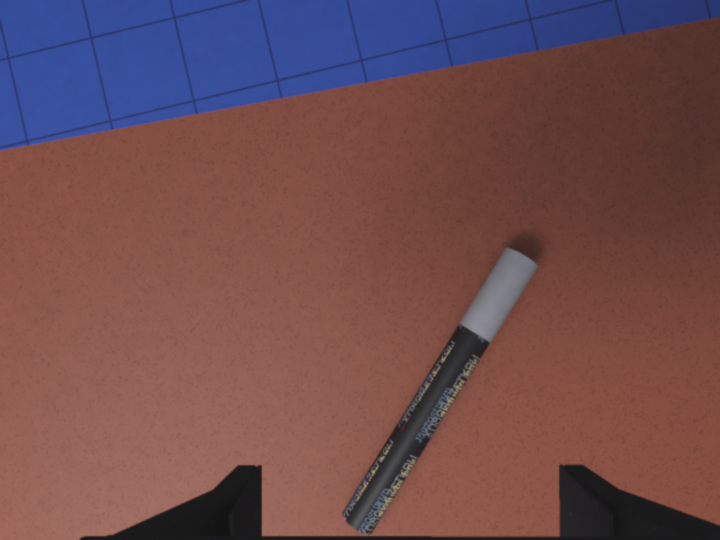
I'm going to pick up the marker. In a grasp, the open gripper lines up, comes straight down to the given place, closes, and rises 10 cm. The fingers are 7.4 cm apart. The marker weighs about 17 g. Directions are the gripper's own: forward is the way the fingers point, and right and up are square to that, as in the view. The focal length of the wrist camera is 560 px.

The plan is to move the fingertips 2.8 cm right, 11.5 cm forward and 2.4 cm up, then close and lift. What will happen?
It's held firmly, and lifts cleanly.

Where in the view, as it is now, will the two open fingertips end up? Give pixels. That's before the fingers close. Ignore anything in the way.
(370, 349) and (533, 349)

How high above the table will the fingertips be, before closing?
0.5 cm

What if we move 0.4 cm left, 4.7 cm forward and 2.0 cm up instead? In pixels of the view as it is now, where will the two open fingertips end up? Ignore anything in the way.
(275, 389) and (497, 388)
